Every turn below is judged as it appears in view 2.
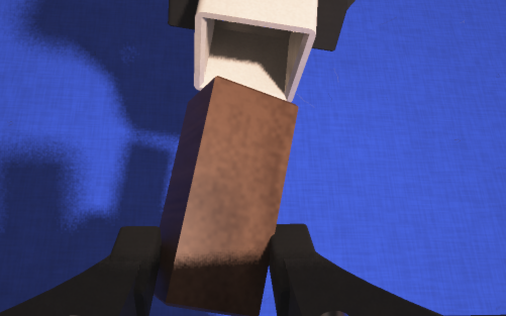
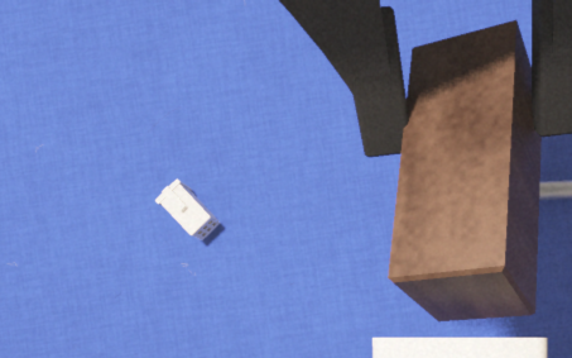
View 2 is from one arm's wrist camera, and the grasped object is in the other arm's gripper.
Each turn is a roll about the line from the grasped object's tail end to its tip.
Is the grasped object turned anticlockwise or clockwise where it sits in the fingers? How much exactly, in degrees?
anticlockwise, 21.7°
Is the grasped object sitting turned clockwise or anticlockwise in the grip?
anticlockwise
